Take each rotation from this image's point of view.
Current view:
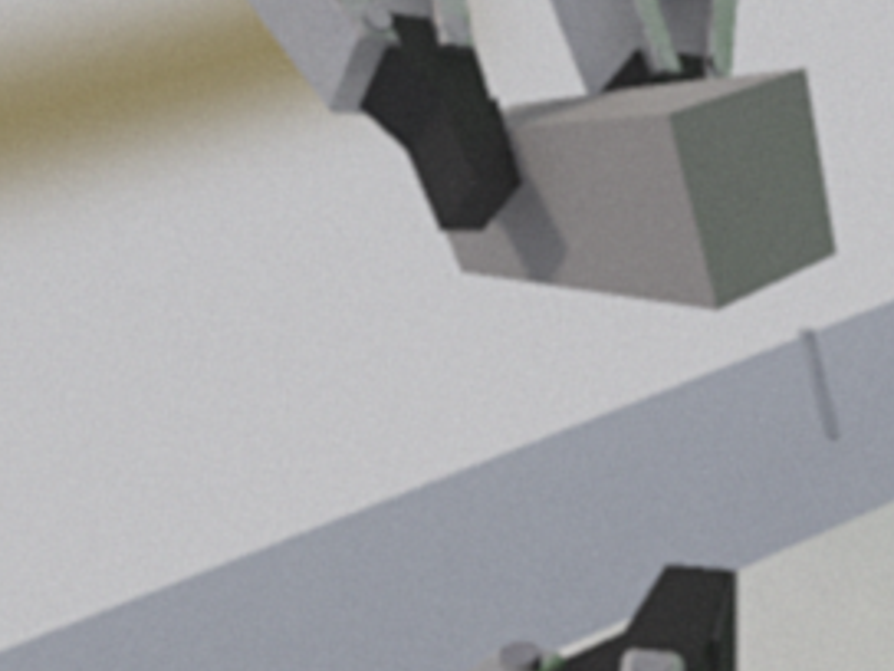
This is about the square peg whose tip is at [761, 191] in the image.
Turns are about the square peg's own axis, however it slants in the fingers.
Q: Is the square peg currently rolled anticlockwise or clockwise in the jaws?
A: Anticlockwise
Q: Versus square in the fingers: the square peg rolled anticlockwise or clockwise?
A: Anticlockwise
